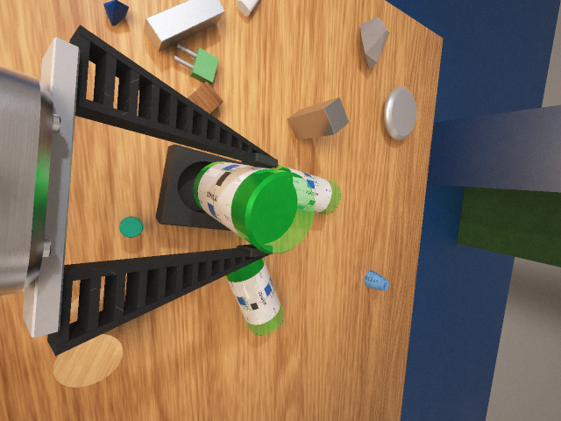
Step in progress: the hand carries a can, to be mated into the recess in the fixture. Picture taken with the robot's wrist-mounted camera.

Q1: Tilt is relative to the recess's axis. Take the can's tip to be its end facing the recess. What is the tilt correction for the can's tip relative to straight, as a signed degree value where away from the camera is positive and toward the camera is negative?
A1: +2°

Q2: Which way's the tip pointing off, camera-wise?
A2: Toward the camera.

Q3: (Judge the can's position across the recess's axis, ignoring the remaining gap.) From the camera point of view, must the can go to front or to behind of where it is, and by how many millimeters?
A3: To front, 4.4 mm

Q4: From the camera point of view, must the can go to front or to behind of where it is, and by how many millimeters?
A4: To front, 4.4 mm

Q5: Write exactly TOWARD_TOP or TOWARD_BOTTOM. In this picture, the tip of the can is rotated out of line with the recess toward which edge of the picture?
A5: TOWARD_TOP

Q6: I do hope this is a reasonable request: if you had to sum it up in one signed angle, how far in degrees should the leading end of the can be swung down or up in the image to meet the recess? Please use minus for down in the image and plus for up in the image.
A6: -3°

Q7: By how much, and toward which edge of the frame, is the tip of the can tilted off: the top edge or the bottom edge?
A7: 3° toward the top edge

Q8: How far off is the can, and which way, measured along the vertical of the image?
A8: 2.0 mm toward the top
